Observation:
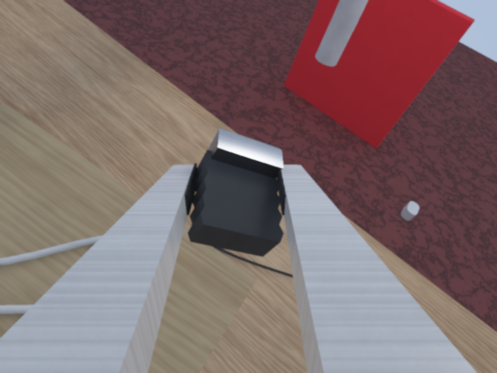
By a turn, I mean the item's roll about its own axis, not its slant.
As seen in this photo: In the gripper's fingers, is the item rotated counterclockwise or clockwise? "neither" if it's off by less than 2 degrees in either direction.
clockwise
